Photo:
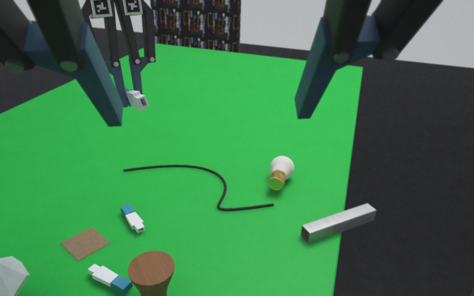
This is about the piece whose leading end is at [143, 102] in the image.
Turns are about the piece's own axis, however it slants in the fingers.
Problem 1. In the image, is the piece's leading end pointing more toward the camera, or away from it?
toward
